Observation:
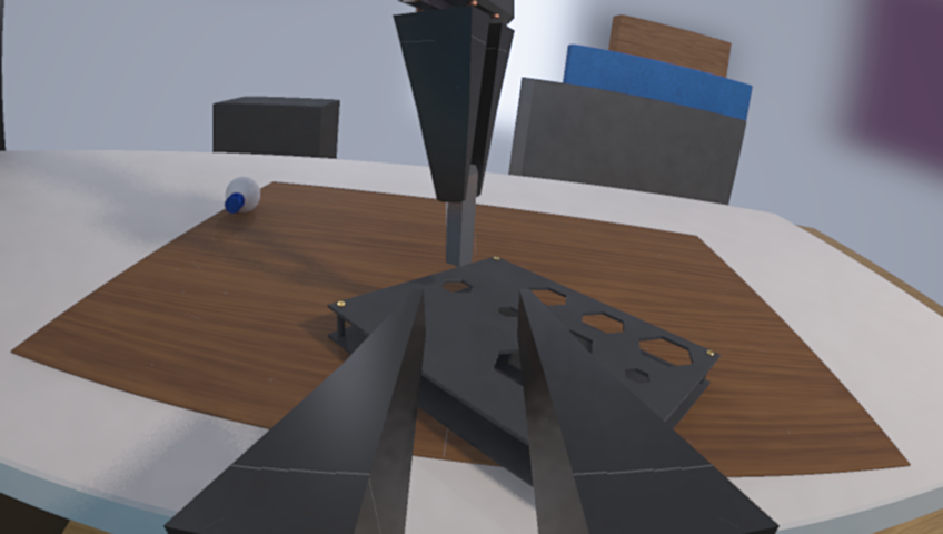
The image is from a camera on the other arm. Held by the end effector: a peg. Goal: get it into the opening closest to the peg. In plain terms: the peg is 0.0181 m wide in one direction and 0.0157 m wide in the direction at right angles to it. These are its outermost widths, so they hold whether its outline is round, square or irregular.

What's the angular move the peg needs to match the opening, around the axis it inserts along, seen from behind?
21 degrees clockwise

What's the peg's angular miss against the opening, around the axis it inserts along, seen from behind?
21 degrees counterclockwise

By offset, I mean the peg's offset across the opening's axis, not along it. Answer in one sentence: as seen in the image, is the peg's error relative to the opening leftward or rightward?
Its error is leftward.

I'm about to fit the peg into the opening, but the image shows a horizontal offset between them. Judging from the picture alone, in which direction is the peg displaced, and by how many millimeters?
Left, 1 mm.

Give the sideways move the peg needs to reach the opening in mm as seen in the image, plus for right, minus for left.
+1 mm

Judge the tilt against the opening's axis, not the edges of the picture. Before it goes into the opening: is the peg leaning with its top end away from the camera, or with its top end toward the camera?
toward

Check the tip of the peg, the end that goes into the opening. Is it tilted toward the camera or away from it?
Away from it

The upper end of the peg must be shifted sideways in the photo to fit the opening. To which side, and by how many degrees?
Right, 3°

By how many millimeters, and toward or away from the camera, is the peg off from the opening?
6 mm toward the camera.

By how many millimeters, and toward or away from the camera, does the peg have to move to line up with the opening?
6 mm away from the camera.
